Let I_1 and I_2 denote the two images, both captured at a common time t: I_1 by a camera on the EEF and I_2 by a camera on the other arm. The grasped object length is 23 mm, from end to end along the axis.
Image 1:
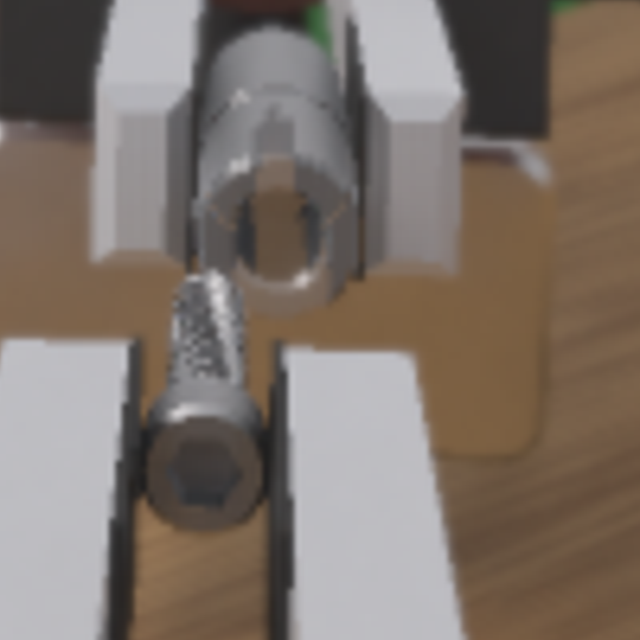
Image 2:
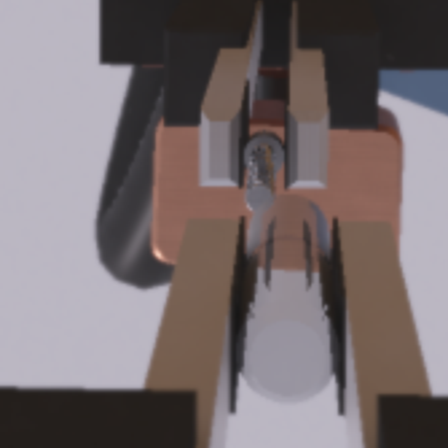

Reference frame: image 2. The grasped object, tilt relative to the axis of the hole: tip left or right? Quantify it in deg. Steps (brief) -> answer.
Tip at [259, 198]
20 mm back along its center line: [264, 155]
If it were straight, that would be at [263, 155]
The difference has a component of 0.5 px right
At about 6.58 px/mm, that's 0.5 / 6.58 = 0.1 mm
Its rear end leans asin(0.1 / 20) = 0° that way
Answer: 0 deg
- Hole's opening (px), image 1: [278, 238]
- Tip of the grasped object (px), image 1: [208, 307]
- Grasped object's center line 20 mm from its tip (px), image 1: [204, 447]
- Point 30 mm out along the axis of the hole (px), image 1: [286, 428]
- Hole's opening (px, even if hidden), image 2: [288, 233]
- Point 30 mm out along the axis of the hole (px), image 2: [289, 161]
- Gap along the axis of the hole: 12.8 mm
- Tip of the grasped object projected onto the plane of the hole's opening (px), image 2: [256, 232]
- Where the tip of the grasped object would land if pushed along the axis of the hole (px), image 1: [211, 235]

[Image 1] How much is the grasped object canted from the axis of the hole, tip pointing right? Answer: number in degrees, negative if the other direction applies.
0
